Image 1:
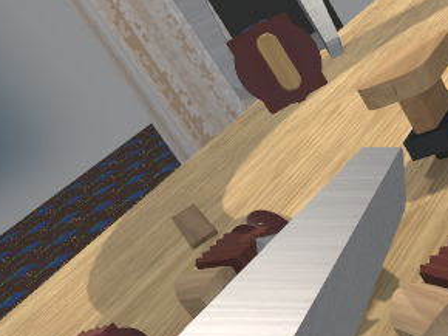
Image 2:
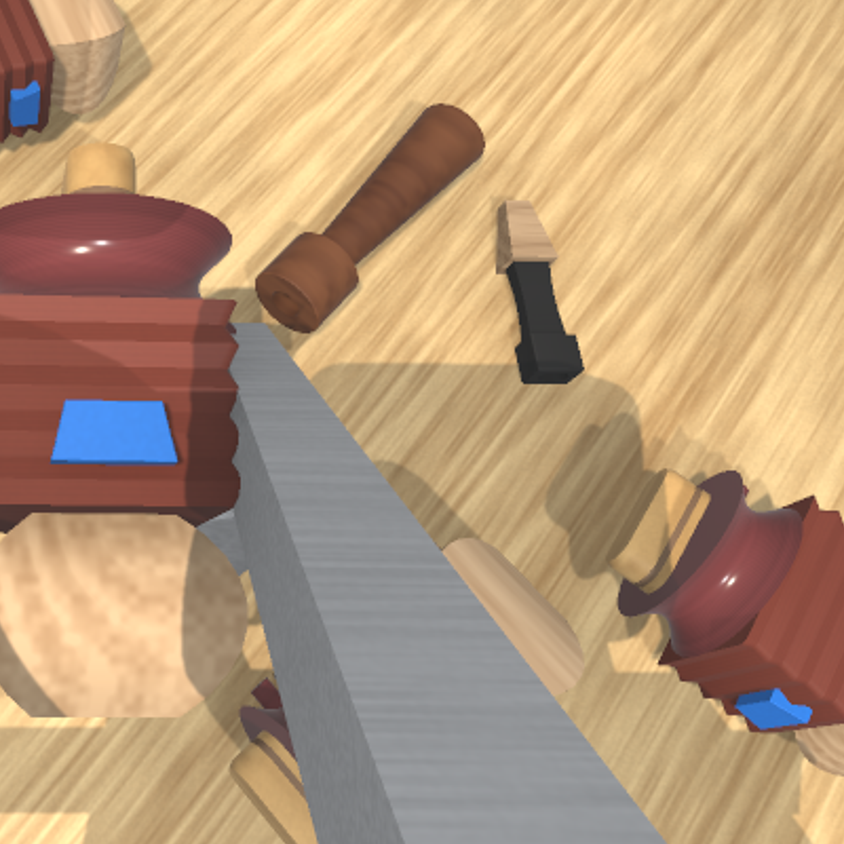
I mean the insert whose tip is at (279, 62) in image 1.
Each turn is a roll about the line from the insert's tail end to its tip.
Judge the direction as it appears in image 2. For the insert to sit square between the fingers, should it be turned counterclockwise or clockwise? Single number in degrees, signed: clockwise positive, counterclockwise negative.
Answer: -4
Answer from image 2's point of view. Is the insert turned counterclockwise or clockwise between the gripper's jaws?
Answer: Clockwise
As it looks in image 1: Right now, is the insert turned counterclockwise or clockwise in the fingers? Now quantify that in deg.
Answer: Counterclockwise, 4 degrees
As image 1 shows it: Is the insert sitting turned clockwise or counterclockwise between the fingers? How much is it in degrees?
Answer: Counterclockwise, 4 degrees
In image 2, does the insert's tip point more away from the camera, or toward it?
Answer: Away
